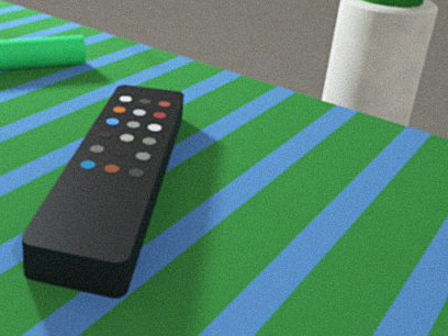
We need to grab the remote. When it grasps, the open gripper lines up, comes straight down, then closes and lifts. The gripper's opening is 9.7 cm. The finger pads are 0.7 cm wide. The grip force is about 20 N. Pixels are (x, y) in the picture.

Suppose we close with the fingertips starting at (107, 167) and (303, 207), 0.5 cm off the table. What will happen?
A finger hits the remote on the way in.
